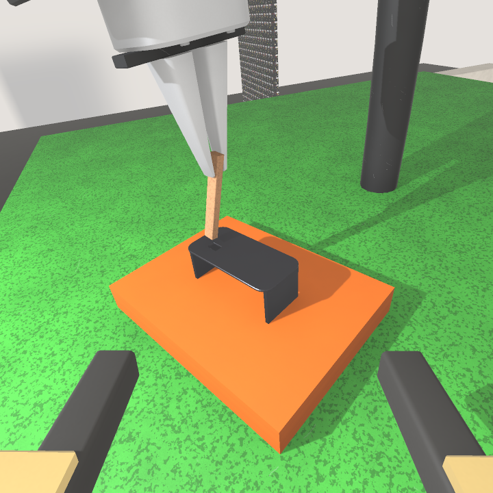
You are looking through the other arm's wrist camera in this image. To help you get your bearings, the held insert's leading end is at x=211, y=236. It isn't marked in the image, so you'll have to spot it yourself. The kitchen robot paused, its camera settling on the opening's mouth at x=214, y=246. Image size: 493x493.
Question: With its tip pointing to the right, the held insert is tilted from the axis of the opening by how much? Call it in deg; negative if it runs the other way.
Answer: -11

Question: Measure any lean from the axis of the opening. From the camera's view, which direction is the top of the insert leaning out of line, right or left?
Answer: Right

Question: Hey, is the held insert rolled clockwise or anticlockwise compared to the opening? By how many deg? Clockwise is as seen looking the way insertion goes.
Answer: Unclear from this view: probably between 11° clockwise and 25° anticlockwise. A closer look or another angle would help.

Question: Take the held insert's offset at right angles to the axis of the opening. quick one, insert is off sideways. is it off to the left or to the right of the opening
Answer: to the left

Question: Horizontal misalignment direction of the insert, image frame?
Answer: left

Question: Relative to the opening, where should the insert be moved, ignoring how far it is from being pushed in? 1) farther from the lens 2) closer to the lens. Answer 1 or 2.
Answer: 2

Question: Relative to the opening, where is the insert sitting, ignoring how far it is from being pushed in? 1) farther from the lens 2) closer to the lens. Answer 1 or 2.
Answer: 1

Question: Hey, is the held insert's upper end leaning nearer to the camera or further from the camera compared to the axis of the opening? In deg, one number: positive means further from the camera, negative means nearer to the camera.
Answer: 0

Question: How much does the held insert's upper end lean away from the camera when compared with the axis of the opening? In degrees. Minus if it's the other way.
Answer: 0
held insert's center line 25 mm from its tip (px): x=212, y=209
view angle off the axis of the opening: 55°
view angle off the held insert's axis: 58°
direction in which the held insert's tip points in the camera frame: [-0.11, 0.83, 0.55]
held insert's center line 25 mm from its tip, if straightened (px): x=206, y=209
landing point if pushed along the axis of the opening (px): x=212, y=242
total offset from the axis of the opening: 6 mm
